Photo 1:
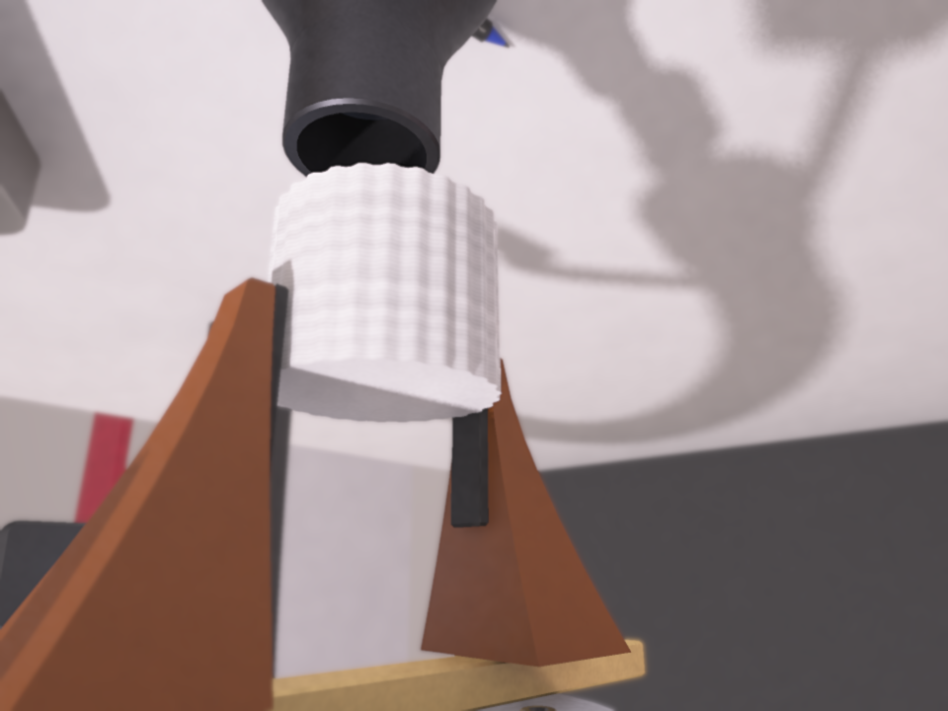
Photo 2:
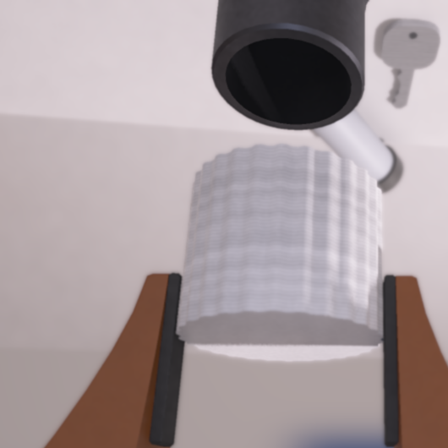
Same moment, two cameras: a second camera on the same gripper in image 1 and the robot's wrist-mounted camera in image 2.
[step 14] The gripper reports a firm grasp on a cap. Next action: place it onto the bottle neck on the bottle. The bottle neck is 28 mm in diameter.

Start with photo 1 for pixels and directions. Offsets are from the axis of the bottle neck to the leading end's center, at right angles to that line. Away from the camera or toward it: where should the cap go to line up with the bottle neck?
Away from it
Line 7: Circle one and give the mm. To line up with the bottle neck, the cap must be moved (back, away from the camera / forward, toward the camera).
Back, away from the camera, 7.0 mm
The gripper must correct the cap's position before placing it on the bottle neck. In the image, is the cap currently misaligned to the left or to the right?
To the right
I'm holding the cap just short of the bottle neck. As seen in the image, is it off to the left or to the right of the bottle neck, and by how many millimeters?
To the right, 4.9 mm
